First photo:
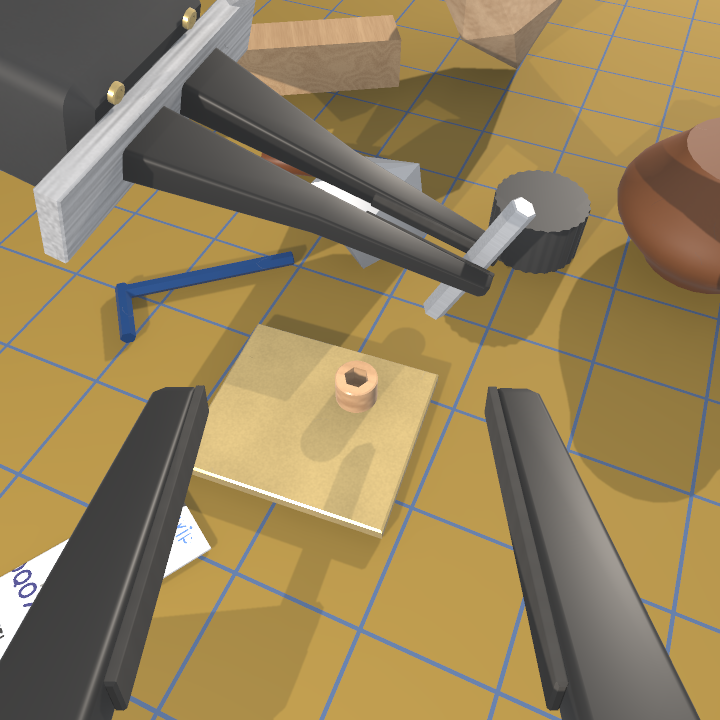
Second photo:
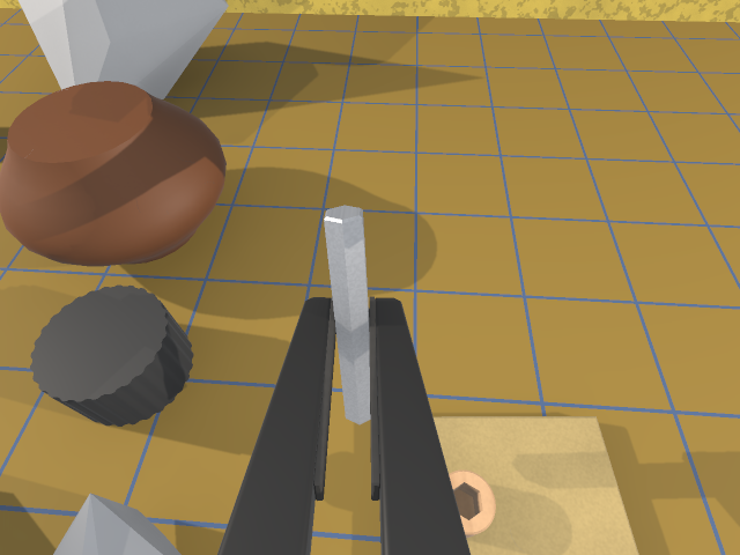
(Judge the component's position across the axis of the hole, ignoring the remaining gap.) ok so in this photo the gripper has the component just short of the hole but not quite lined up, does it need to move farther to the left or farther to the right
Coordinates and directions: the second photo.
farther to the right

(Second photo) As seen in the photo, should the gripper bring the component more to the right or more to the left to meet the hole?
It should bring it more to the right.

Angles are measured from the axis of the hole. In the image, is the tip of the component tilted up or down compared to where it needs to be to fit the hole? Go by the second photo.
down

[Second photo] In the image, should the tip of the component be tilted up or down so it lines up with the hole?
up

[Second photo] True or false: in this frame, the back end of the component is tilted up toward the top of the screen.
True

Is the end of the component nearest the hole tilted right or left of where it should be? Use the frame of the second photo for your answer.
right

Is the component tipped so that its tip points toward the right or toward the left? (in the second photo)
Its tip points toward the right.

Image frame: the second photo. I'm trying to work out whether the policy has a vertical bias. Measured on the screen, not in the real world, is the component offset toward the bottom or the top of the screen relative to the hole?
Top
